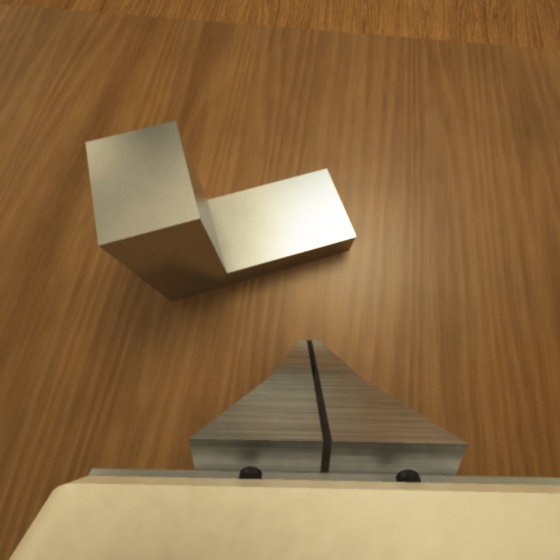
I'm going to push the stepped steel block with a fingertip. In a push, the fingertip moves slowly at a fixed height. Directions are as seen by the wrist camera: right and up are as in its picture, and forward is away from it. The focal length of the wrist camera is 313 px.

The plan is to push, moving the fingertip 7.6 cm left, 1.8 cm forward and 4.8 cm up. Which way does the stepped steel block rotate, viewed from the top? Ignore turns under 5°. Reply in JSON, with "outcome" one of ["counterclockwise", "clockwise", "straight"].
{"outcome": "clockwise"}

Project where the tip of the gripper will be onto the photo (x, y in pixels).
(142, 233)
